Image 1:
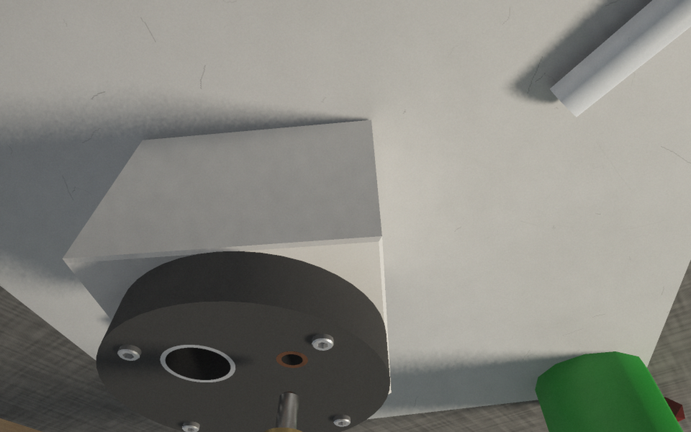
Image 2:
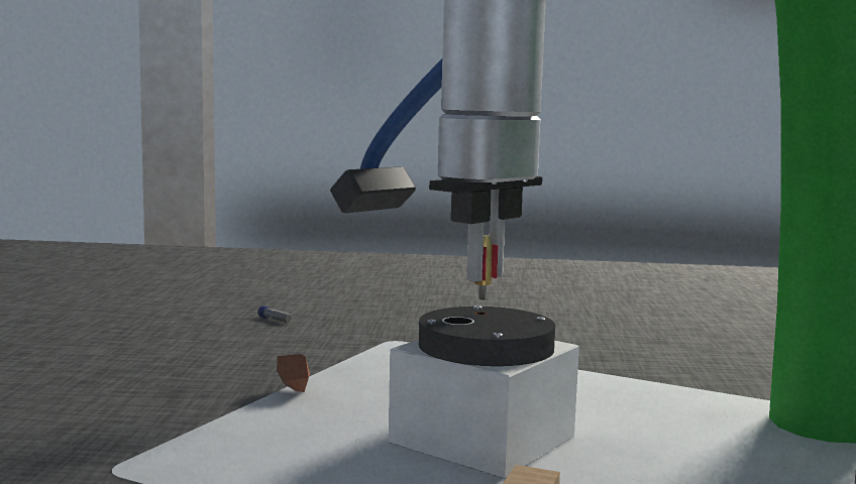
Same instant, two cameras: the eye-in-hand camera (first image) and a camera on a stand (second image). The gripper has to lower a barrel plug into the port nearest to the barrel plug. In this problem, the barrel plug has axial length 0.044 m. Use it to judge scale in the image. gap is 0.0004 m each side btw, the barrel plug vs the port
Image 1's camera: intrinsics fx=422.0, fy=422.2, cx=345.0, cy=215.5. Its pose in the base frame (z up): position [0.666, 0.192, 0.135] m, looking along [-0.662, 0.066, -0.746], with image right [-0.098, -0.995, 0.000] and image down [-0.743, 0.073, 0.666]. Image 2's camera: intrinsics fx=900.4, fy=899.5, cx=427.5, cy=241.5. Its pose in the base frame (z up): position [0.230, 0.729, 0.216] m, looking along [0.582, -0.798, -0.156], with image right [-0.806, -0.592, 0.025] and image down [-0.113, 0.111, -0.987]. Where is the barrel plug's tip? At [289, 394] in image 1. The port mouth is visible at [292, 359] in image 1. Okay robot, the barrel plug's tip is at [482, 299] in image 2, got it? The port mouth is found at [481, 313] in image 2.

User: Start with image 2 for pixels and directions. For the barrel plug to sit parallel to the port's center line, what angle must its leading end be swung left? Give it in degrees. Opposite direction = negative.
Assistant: 1
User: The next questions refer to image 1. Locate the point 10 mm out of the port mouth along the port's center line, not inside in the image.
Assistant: [288, 393]
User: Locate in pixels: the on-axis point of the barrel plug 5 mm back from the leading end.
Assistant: [287, 413]
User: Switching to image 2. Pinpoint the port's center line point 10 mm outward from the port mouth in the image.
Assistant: [481, 299]
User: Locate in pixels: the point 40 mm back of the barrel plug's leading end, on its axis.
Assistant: [483, 241]
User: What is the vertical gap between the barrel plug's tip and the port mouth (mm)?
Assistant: 10.1 mm
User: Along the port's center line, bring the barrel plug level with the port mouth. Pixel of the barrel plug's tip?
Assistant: [482, 313]
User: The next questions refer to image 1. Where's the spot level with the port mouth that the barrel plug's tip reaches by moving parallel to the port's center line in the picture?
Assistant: [293, 360]
